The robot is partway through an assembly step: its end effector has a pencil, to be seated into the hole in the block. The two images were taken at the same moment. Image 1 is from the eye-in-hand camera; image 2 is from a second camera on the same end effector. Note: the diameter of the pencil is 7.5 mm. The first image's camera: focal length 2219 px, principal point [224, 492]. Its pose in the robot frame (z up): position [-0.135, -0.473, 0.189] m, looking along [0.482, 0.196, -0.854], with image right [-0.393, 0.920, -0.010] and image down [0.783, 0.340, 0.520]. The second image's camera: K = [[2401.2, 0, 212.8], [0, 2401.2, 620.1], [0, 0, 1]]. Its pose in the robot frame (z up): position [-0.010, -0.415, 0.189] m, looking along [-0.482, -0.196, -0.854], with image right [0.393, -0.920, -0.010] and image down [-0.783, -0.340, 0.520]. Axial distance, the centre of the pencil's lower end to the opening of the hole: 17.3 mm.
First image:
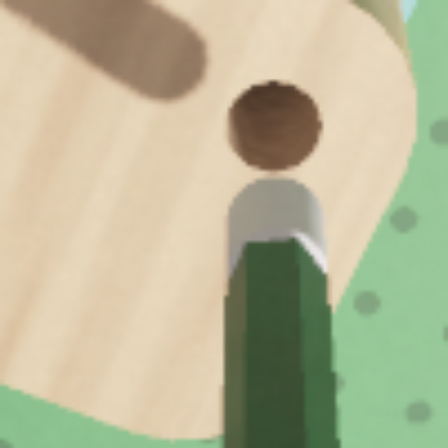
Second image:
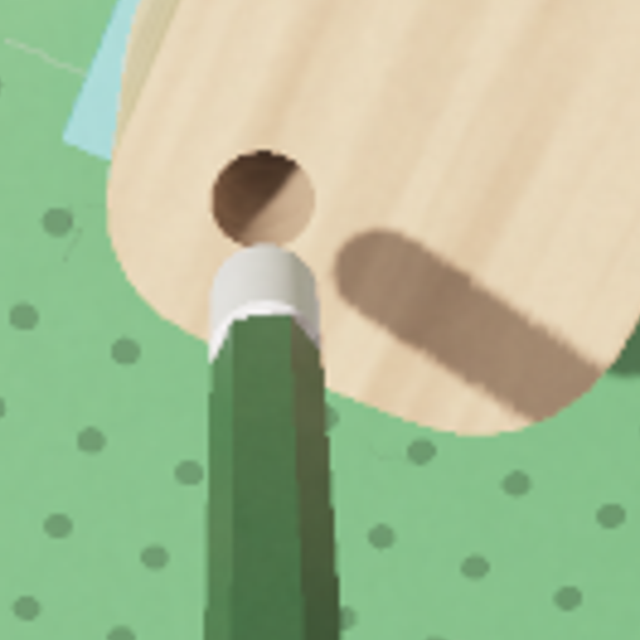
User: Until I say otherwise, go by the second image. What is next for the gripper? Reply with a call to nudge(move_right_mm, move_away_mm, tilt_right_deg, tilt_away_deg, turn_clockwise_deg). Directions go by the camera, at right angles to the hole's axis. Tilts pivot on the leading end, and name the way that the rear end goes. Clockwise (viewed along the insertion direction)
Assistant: nudge(0.0, 0.3, 0, 0, 0)
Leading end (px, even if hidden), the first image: [275, 216]
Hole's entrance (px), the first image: [273, 127]
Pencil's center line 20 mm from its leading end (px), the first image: [277, 335]
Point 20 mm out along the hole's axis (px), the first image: [276, 227]
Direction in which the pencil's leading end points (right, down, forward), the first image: [0.01, -0.52, 0.86]
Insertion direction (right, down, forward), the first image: [0.01, -0.52, 0.85]
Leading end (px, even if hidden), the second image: [264, 289]
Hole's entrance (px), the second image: [262, 200]
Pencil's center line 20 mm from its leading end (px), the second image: [267, 418]
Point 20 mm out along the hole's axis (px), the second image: [264, 308]
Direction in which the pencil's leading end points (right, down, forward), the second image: [0.01, -0.53, 0.85]
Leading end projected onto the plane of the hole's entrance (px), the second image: [262, 197]
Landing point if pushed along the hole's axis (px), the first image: [273, 130]
